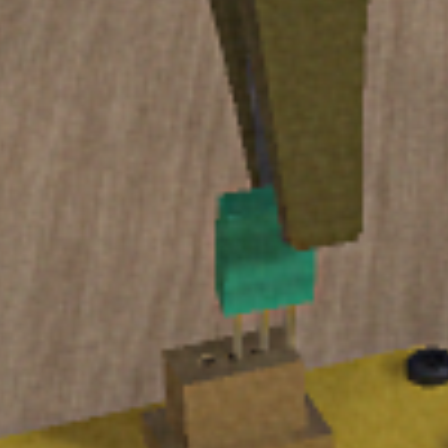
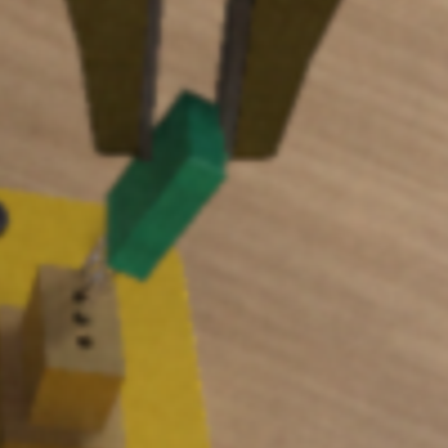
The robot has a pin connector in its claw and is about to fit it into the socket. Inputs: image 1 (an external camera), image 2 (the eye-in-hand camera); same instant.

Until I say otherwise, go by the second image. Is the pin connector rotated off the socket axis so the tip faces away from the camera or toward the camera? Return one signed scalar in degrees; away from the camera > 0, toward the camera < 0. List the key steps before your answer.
If it were straight, the pin connector would be seen about 47° from end-on
It's seen about 52° from end-on
Its top leans 52 - 47 = 5° away from the camera, so its tip points toward the camera
=> -5
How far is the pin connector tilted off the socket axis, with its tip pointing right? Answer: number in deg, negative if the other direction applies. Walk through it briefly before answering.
Tip at (84, 291)
10 mm back along its center line: (143, 213)
If it were straight, that would be at (115, 204)
The difference has a component of 29.3 px right
At about 12.47 px/mm, that's 29.3 / 12.47 = 2.3 mm
Its top leans asin(2.3 / 10) = 13° that way, so its tip points left
=> -13
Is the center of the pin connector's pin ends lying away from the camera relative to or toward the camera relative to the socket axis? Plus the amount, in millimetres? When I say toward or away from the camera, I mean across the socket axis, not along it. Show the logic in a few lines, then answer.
The second image: tip at (84, 291), socket at (82, 318)
The first image: tip at (262, 348), socket at (232, 355)
Let g be the gap along the axis, d the offset away from the second image's camera, and s the offset to the right in the second image
s ≈ -0.6 mm
In the second image it looks 2.2 mm out along the axis: 0.72 g + 0.69 d = 2.2
In the first image it looks 2.9 mm across the axis (right is positive): 1.0 d - 0.03 s = 2.9
Solving: g = 0.3 mm, d = 2.9 mm
=> Away, 2.9 mm
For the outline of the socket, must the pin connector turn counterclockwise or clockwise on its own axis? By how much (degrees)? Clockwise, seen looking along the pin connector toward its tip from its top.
Counterclockwise, 4 deg
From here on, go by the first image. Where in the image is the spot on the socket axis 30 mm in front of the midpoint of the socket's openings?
(215, 75)
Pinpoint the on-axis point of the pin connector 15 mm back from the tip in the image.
(266, 233)
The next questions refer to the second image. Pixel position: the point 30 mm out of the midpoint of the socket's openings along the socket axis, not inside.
(189, 22)
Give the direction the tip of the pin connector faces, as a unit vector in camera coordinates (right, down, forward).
[-0.51, 0.54, 0.67]
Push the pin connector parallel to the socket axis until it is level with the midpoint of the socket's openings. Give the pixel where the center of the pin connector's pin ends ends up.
(83, 293)
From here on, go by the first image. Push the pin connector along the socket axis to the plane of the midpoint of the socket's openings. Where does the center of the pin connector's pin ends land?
(263, 350)
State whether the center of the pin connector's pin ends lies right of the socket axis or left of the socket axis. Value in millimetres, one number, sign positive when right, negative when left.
2.9
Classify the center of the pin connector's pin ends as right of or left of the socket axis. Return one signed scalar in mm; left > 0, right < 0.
-2.9
